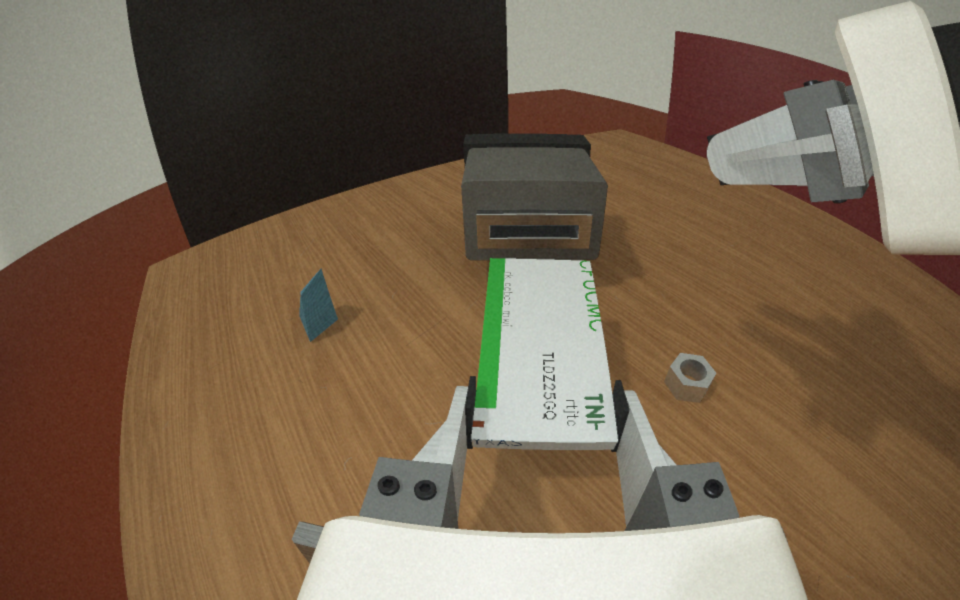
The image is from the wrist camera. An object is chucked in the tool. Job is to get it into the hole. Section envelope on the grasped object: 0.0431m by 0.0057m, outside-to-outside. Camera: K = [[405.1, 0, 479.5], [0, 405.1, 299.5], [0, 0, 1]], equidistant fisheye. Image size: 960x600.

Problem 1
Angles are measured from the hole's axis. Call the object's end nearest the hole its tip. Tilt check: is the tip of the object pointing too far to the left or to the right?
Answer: right
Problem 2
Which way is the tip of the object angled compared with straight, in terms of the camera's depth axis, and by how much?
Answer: Toward the camera, 5°
